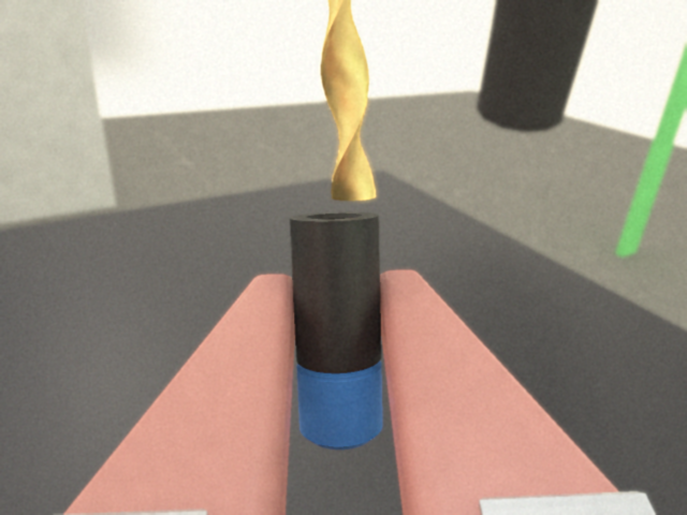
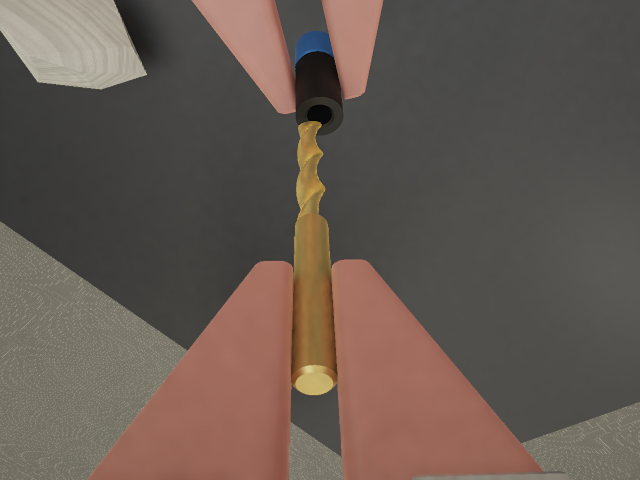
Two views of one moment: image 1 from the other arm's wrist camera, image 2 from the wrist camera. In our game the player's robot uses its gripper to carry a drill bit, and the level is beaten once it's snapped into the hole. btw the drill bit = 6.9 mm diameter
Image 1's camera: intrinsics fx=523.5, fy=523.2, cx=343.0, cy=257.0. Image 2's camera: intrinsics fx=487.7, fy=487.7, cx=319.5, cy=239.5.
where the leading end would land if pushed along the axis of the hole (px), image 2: (309, 120)
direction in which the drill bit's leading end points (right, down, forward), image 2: [-0.02, -0.62, 0.79]
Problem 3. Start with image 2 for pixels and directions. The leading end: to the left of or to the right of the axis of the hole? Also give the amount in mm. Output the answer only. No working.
left, 2.9 mm
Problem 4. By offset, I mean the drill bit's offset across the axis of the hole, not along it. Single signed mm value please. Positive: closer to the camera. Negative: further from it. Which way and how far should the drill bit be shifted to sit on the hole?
1.0
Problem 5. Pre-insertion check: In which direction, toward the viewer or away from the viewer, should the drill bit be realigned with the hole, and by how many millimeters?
Toward the viewer, 1.0 mm
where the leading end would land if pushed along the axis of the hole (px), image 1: (354, 215)
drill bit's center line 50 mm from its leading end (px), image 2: (311, 231)
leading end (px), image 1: (353, 197)
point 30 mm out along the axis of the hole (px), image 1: (327, 7)
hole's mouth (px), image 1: (334, 216)
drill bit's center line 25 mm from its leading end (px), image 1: (340, 19)
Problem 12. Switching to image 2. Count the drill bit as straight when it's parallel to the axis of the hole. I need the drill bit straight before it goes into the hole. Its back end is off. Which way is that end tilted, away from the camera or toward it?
Toward the camera.
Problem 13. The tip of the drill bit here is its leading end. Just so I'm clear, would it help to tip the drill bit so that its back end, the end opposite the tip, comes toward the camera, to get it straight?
No
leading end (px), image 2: (309, 126)
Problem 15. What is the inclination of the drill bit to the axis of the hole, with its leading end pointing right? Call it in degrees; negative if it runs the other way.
0
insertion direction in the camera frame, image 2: [-0.04, -0.79, 0.61]
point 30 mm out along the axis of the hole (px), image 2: (323, 193)
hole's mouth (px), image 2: (319, 116)
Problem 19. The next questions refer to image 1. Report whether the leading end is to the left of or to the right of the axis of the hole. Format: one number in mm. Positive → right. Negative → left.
3.1
